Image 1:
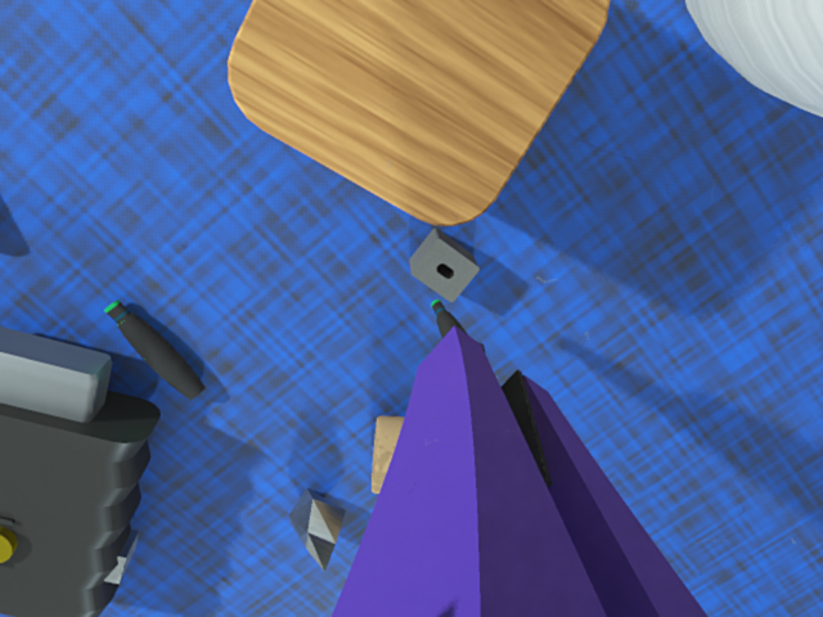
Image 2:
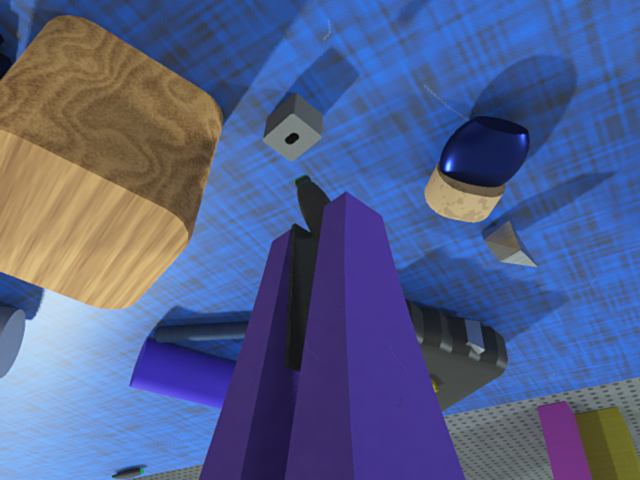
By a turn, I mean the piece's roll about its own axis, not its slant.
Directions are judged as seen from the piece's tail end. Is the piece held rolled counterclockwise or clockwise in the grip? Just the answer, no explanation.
clockwise

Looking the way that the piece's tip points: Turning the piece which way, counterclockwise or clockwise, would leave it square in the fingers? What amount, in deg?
counterclockwise, 28 degrees
